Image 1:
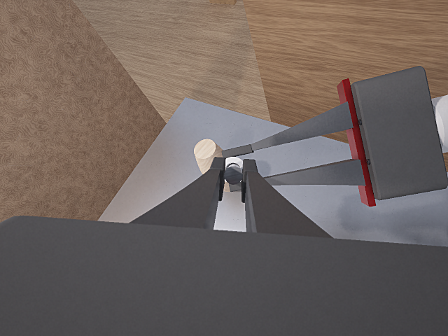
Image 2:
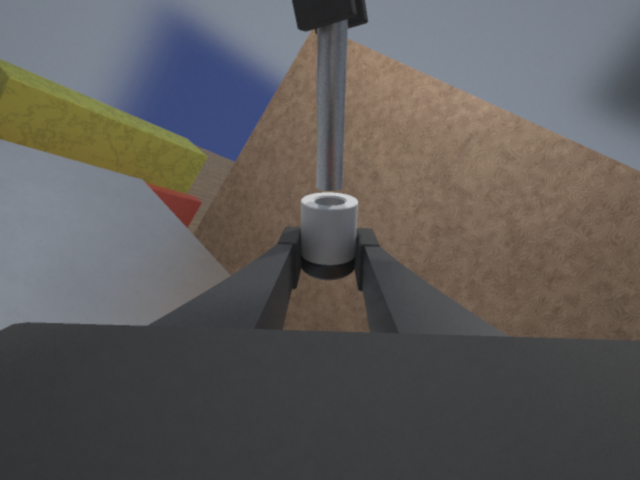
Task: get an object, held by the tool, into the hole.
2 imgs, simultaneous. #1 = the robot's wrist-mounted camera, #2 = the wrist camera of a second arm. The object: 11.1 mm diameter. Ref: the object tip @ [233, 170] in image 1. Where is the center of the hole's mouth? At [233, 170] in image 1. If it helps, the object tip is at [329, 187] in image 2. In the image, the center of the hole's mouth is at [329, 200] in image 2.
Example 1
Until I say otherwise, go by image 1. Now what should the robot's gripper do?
It's lined up and straight, so slide it straight in.
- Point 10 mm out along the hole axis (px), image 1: [233, 170]
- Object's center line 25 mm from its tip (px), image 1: [233, 171]
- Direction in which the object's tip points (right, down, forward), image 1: [0.04, -0.03, 1.00]
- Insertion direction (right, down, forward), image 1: [0.04, -0.02, 1.00]
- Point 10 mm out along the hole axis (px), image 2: [330, 176]
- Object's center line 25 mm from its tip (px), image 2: [330, 125]
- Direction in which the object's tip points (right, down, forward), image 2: [-0.01, 0.92, 0.39]
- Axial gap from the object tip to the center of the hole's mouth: 5.7 mm
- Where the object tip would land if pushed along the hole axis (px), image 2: [329, 200]
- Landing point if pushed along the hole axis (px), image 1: [233, 170]
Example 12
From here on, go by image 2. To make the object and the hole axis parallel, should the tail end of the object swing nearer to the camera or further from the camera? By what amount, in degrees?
0°
